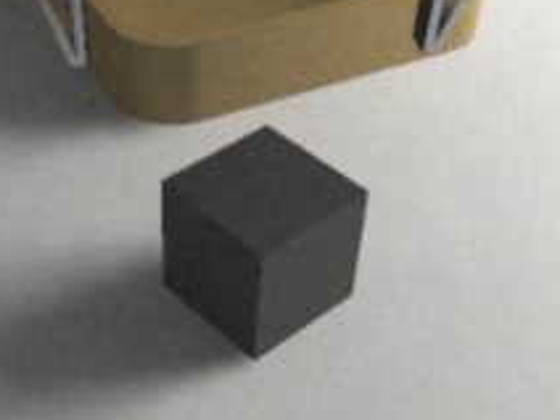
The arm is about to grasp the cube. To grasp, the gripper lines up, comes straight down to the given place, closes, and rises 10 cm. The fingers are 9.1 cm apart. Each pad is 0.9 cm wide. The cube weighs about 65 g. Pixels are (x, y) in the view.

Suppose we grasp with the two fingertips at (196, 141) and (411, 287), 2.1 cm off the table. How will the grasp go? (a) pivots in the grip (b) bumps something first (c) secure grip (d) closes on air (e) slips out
c
